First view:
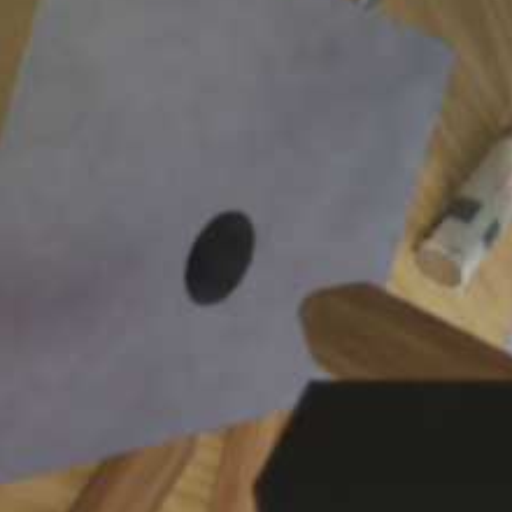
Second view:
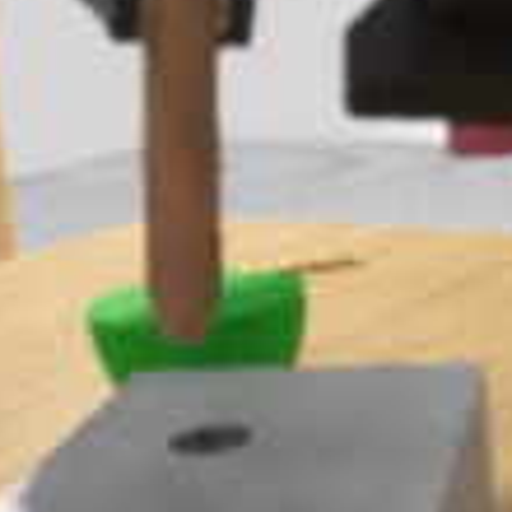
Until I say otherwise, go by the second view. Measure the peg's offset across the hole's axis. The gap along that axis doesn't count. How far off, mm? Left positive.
2.1 mm
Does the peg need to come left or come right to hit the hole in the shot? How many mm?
Right, 2.1 mm
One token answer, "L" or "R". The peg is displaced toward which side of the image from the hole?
L
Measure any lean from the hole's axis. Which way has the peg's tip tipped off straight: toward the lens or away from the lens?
Toward the lens, by 20.3°.
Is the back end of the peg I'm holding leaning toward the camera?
No.
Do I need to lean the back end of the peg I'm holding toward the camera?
Yes.
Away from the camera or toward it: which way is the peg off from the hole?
away
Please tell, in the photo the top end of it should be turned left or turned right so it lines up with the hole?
left
